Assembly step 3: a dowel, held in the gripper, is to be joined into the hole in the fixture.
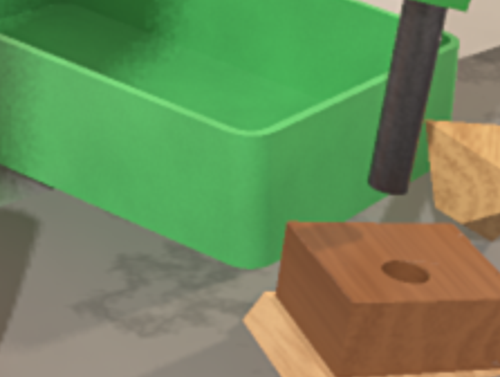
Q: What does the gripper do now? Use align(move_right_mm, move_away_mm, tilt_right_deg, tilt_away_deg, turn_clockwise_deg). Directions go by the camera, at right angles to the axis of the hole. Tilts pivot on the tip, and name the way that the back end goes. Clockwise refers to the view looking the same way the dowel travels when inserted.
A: align(7.9, -21.6, 0, 0, 0)
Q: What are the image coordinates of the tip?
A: (387, 186)
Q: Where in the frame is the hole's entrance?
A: (405, 271)
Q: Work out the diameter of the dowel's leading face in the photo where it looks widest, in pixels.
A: 42 px
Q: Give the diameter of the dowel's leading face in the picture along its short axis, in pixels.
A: 16 px
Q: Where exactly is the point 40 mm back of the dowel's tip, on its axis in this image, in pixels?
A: (424, 8)
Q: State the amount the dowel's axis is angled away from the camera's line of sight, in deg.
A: 68°
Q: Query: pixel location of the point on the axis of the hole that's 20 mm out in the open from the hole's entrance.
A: (424, 186)
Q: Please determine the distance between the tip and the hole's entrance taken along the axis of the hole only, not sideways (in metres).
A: 0.009 m
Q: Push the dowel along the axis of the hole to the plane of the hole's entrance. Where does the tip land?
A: (379, 223)
